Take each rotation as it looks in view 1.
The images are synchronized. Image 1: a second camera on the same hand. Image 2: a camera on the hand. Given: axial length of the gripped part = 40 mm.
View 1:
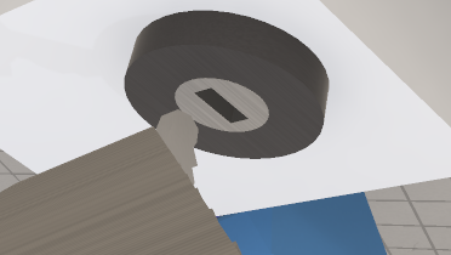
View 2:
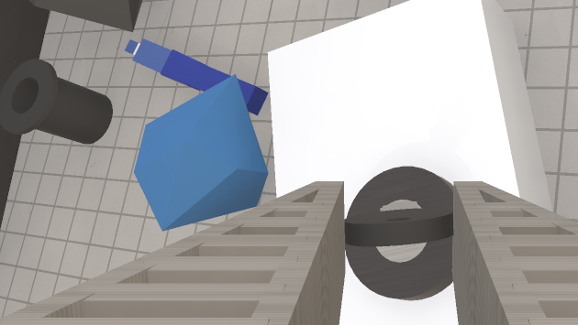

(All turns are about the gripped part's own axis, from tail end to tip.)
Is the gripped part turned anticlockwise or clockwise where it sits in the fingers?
anticlockwise
